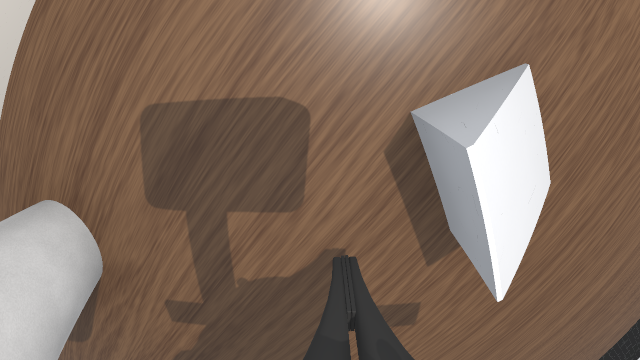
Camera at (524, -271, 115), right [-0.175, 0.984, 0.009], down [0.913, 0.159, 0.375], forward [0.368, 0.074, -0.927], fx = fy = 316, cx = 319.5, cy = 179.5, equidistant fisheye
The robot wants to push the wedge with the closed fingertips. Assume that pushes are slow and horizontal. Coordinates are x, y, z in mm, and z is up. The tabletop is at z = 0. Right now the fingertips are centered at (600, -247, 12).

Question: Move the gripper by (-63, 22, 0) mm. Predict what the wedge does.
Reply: It slides, and turns clockwise by about 25° (seen from above).
